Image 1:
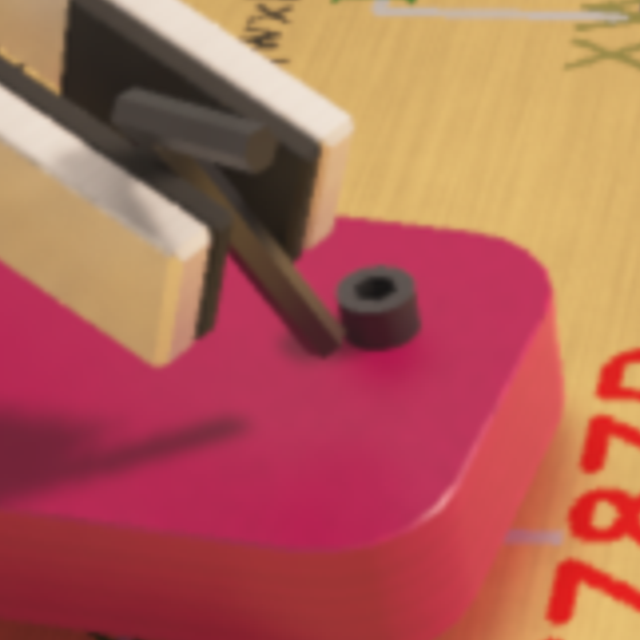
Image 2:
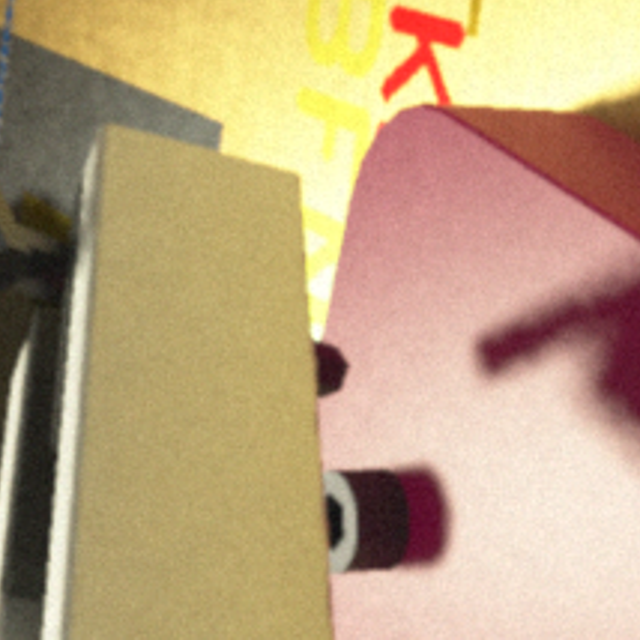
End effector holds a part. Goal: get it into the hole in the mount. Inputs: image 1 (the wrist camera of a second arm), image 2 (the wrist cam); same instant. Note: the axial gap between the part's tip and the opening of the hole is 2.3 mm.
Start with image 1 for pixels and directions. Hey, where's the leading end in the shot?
x=326, y=342
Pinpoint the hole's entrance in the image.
x=375, y=288
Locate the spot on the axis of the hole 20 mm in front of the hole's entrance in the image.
x=342, y=94
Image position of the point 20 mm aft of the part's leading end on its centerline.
x=216, y=204
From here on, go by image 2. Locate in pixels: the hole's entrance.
x=331, y=521
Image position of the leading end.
x=332, y=373
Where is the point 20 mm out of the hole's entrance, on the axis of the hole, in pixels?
x=67, y=536
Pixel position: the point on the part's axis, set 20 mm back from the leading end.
x=125, y=297
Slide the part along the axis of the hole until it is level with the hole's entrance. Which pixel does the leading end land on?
x=361, y=373
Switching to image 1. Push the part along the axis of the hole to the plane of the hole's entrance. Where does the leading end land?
x=330, y=364
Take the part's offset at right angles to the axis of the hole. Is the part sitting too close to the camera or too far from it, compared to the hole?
Too close
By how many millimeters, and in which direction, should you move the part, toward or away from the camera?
9.9 mm away from the camera
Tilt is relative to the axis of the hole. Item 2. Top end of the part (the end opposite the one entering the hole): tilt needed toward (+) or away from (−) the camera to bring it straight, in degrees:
-14°
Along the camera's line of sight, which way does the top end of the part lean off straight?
Toward the camera
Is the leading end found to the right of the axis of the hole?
No
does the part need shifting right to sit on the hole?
yes
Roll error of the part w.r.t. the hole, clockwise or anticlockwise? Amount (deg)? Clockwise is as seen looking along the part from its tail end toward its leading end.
17 degrees clockwise
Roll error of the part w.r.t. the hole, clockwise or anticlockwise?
Clockwise
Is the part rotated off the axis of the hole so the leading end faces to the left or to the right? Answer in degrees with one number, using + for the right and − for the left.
18
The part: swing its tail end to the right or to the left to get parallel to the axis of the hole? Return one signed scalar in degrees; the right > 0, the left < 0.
18
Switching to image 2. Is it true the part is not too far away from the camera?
Yes
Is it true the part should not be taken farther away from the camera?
No
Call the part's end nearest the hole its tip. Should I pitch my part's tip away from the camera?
No.
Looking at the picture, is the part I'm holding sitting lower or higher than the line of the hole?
higher
